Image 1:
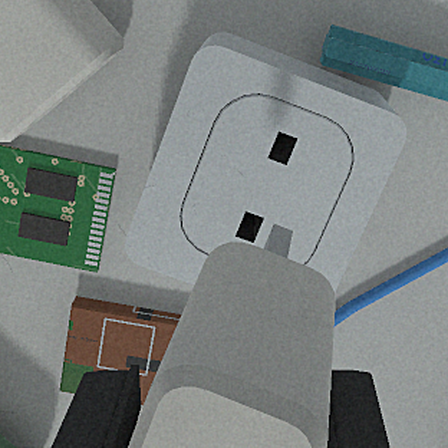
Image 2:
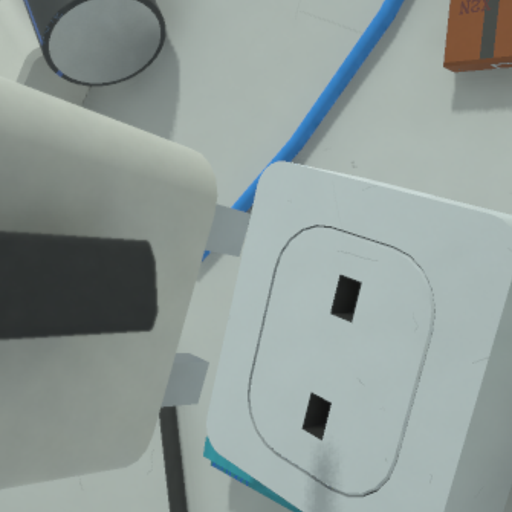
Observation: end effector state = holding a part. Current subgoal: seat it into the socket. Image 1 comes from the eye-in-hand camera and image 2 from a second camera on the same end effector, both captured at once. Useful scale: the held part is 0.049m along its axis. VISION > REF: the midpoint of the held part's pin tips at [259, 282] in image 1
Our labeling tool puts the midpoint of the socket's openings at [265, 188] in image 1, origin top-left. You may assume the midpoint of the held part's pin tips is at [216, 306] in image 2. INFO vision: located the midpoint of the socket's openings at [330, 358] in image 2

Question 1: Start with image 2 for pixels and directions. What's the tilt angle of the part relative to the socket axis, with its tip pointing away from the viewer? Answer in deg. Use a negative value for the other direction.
8
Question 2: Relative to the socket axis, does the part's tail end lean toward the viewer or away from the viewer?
Toward
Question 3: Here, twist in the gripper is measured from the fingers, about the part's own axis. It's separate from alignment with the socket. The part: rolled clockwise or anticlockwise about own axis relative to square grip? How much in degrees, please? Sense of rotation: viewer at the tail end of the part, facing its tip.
20° clockwise
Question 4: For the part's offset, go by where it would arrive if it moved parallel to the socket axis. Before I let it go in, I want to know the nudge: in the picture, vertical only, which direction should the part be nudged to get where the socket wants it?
Down
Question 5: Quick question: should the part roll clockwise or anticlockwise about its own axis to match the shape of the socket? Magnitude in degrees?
1° clockwise
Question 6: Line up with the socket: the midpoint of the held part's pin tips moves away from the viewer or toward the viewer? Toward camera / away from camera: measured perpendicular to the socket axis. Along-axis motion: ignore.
Away
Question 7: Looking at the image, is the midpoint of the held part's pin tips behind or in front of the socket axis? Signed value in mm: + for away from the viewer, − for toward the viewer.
-1.4
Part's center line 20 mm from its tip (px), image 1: [242, 350]
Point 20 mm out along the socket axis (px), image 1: [265, 223]
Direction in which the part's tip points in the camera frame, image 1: [0.14, -0.30, 0.94]
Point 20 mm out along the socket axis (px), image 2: [249, 368]
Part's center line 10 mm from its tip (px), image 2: [167, 301]
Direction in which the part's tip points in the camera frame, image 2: [0.54, 0.09, 0.84]
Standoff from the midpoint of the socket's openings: 27.2 mm
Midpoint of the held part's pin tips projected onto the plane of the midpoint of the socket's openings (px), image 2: [332, 303]
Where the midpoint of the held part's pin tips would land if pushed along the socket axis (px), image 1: [261, 224]
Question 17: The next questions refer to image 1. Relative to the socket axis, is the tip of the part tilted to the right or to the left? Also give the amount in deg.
8° right
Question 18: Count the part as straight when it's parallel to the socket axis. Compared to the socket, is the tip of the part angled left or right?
Right.
